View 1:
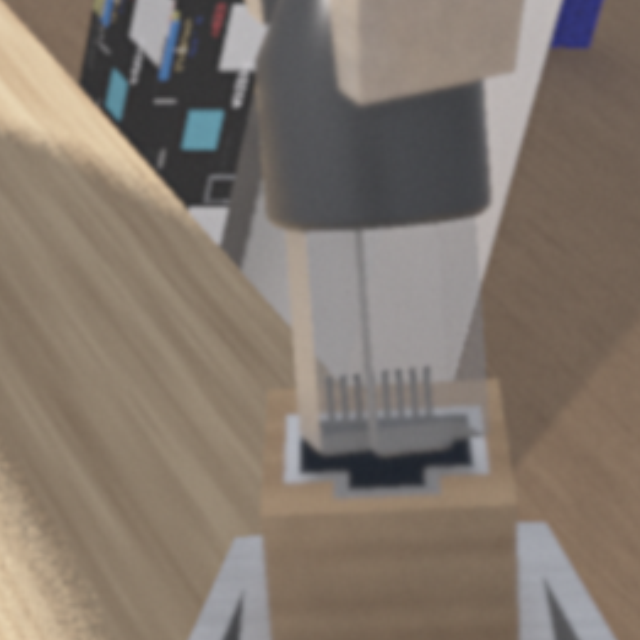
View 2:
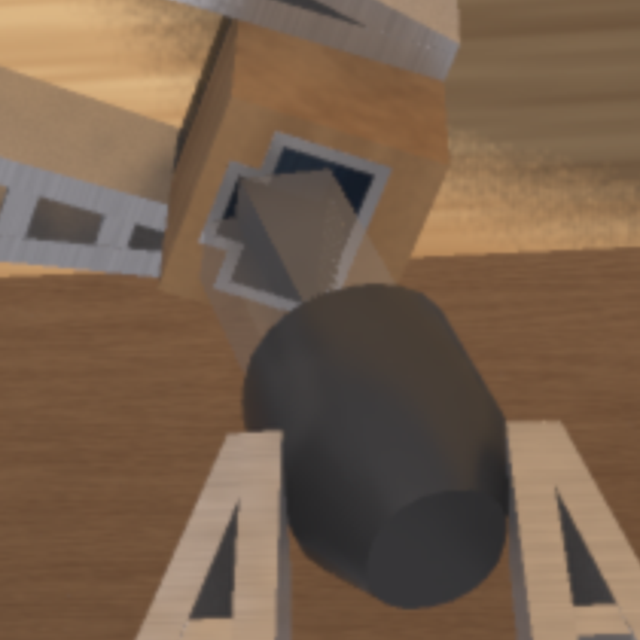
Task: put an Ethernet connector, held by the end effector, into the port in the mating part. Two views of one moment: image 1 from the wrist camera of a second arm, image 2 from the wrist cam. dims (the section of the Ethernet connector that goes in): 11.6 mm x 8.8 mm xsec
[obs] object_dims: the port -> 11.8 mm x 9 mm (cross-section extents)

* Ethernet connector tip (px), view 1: (393, 436)
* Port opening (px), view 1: (385, 443)
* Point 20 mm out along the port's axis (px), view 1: (370, 181)
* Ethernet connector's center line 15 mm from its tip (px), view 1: (378, 218)
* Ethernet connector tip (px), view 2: (276, 240)
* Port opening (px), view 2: (301, 228)
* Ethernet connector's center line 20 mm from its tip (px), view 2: (370, 420)
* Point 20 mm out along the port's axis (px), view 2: (296, 390)
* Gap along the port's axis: 2 mm
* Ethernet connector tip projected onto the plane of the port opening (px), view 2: (276, 228)
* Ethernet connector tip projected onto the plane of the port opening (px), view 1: (394, 456)
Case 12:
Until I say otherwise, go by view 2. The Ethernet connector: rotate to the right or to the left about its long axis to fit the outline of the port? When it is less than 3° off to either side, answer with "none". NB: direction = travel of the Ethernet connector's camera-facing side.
Right
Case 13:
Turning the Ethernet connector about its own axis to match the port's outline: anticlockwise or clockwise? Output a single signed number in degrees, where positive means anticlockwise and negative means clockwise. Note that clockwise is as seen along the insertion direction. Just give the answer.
-14.5
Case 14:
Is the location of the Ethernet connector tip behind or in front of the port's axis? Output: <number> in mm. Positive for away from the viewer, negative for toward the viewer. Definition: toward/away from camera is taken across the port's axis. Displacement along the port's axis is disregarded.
0
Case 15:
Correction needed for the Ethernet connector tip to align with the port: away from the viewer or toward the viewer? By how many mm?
0 mm
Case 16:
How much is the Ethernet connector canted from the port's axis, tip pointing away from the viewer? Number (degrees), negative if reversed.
-5.2
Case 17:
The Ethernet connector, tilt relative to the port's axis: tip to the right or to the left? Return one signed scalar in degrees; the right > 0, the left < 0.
-19.1
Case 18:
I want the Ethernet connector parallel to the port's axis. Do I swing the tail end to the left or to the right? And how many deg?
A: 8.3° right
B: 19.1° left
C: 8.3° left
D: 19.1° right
B
